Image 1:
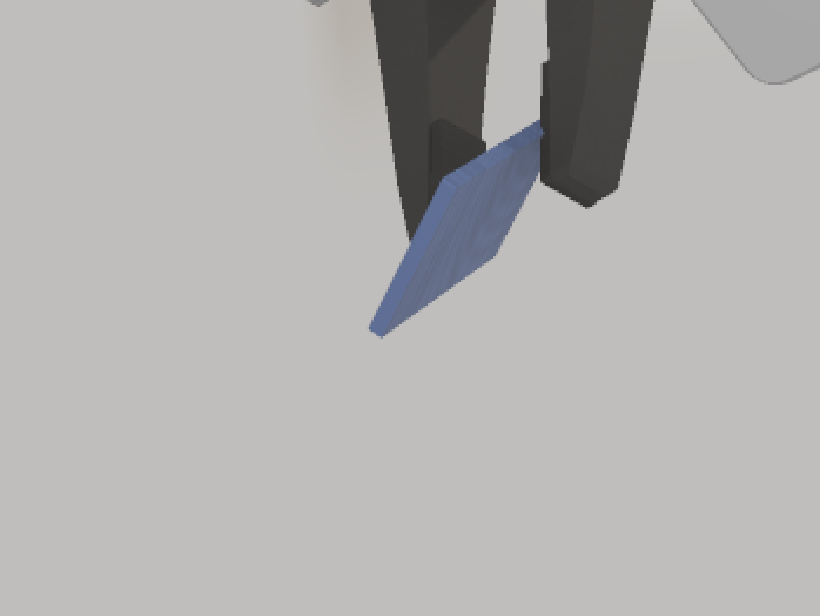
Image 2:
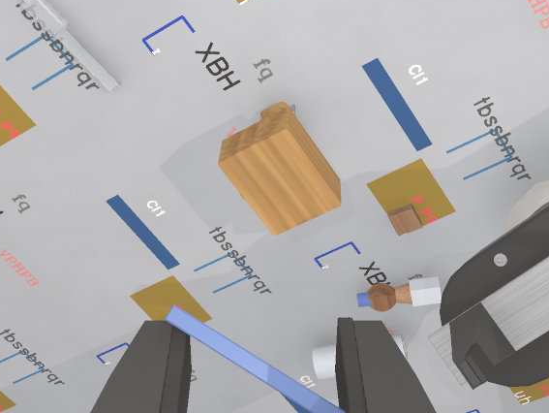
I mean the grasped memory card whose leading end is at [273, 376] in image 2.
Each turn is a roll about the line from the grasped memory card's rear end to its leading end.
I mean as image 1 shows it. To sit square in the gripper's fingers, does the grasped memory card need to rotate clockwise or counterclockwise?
Clockwise
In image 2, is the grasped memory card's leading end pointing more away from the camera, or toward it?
Away
